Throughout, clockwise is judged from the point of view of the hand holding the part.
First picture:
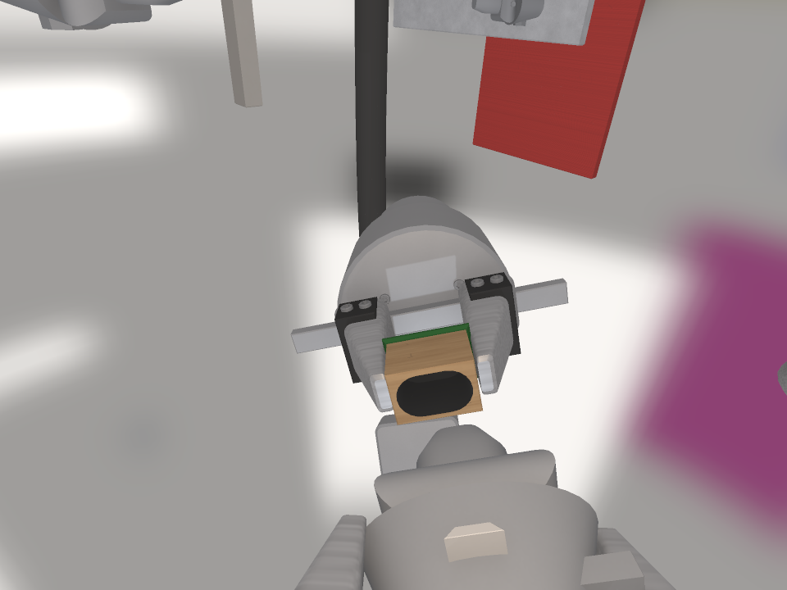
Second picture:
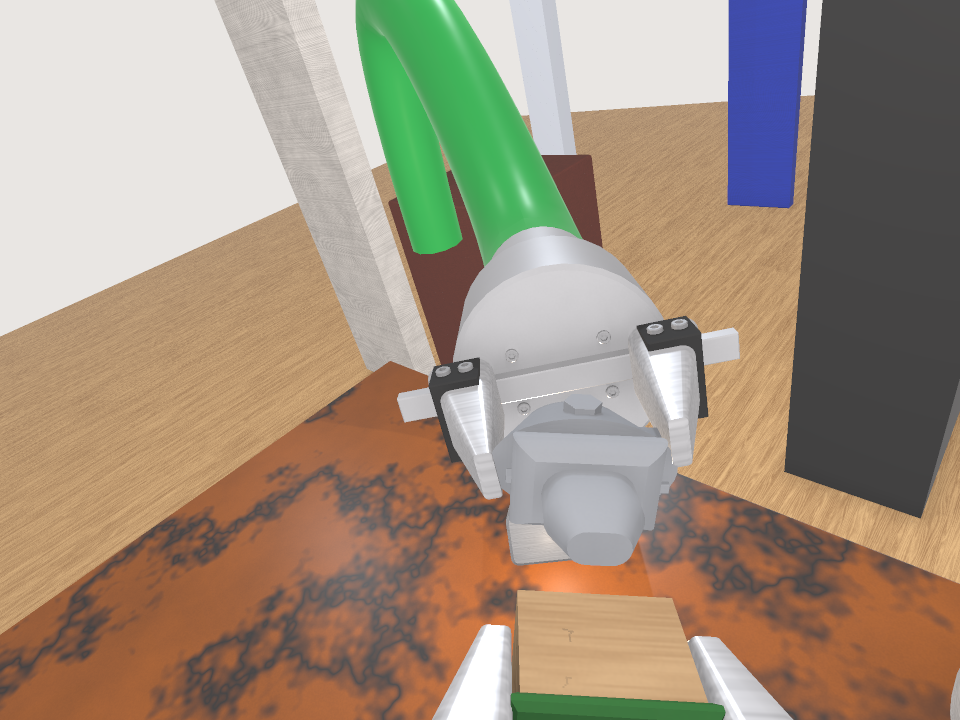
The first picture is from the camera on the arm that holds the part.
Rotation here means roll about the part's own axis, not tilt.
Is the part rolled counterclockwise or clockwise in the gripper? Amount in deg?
Counterclockwise, 14°

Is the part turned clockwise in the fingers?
No
